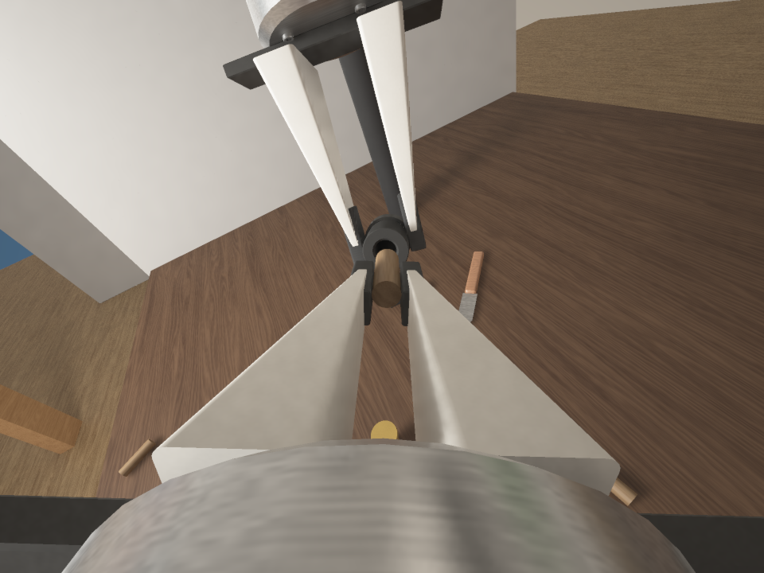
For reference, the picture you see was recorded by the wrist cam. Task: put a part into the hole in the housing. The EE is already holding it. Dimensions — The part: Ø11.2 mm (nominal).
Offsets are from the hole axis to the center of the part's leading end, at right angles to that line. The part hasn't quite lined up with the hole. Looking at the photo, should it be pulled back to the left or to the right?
It should be pulled back to the left.

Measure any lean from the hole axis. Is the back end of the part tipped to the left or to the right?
right
